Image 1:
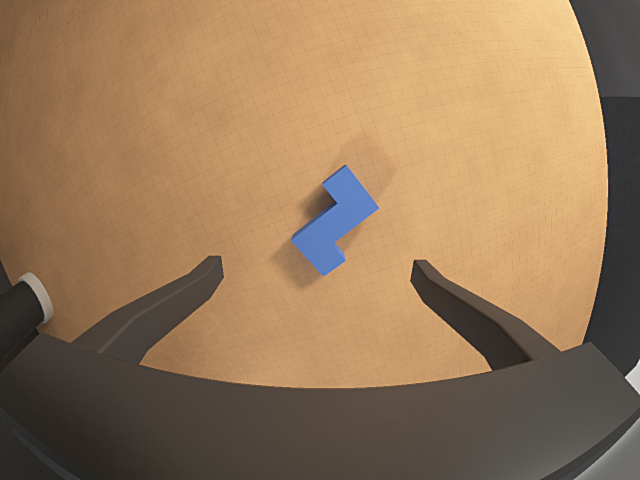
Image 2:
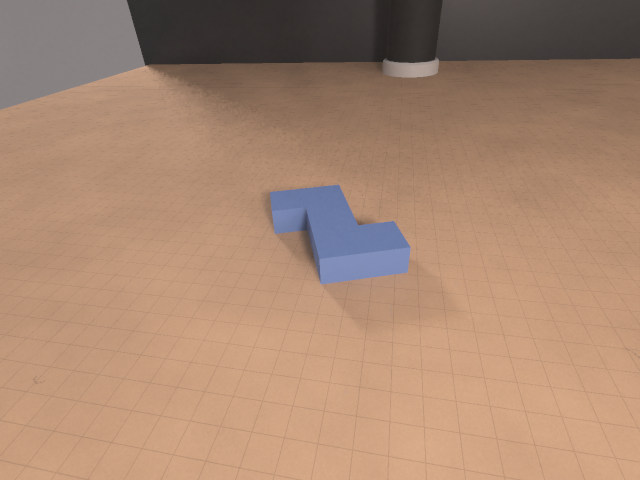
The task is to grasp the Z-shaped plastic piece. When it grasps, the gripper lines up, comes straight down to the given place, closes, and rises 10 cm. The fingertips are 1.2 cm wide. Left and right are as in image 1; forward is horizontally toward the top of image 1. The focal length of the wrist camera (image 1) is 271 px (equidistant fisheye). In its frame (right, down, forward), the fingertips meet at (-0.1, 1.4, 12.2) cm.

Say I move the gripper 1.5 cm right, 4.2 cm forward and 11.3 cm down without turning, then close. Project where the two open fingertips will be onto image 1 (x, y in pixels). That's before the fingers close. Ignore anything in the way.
(282, 160) and (390, 163)

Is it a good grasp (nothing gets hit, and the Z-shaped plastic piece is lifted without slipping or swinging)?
No.

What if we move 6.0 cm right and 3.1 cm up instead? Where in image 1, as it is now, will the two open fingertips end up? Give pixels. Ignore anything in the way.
(360, 307) and (544, 294)

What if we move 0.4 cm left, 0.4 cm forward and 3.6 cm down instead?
(235, 234) and (387, 237)
